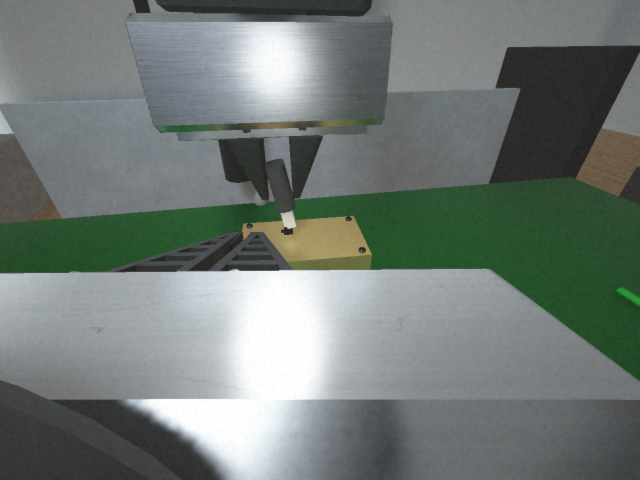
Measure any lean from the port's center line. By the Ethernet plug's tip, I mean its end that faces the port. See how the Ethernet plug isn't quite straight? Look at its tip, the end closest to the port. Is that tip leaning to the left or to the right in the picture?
Right
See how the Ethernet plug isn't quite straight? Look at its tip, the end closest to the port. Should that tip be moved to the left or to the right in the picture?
Left
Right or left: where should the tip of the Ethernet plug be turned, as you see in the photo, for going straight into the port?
left
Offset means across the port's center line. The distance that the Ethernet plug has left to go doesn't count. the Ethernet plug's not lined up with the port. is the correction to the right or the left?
to the left
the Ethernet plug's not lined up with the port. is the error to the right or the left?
to the right
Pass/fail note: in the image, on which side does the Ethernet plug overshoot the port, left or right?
Right
